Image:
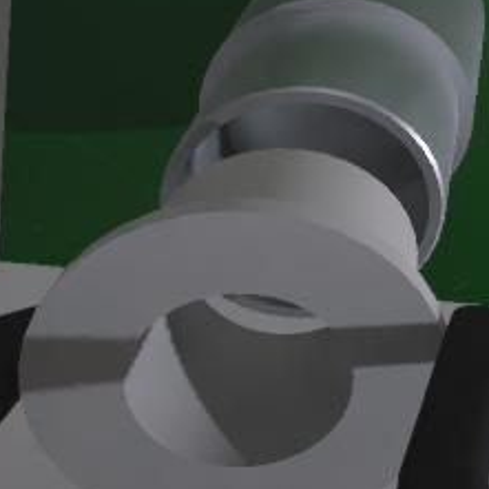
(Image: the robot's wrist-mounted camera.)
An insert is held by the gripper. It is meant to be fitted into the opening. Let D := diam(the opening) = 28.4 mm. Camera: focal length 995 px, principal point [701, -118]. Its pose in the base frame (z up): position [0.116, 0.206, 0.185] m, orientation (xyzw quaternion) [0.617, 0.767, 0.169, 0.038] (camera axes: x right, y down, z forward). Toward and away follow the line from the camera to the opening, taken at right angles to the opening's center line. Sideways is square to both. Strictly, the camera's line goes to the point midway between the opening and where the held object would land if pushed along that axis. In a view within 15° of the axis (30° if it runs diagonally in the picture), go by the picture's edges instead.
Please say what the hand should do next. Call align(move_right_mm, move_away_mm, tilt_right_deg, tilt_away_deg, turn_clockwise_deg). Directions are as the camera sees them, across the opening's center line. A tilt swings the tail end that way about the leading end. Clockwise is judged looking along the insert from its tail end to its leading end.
align(0.0, -0.2, 0, 0, 0)

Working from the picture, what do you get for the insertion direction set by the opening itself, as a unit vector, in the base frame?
[0.00, 0.00, -1.00]

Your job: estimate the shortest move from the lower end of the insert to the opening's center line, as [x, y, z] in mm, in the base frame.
[-0.2, 0.1, 0.0]

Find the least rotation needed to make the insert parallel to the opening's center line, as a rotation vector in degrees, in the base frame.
[0, 0, 0]
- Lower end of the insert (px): [286, 259]
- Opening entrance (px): [305, 209]
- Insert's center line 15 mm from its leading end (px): [248, 363]
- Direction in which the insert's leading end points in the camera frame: [-0.15, -0.31, 0.94]
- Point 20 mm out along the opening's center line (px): [259, 333]
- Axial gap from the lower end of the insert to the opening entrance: 8.6 mm
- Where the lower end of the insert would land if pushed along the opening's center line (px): [304, 210]
